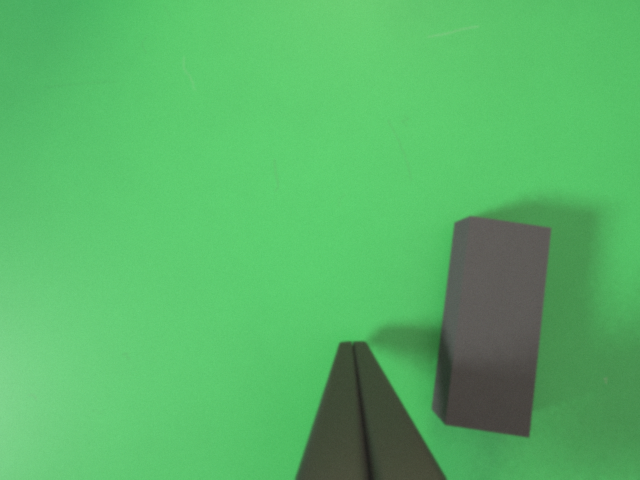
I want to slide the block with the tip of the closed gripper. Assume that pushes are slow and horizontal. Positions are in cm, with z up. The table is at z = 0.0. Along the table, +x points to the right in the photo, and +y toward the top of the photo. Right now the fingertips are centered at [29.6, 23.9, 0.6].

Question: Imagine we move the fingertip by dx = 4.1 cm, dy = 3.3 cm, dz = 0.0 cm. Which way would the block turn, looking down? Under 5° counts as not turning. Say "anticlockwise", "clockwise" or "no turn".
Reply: clockwise

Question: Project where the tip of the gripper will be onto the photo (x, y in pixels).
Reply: [489, 234]

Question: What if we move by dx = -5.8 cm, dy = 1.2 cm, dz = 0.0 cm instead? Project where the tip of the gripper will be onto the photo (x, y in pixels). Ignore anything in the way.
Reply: [154, 305]
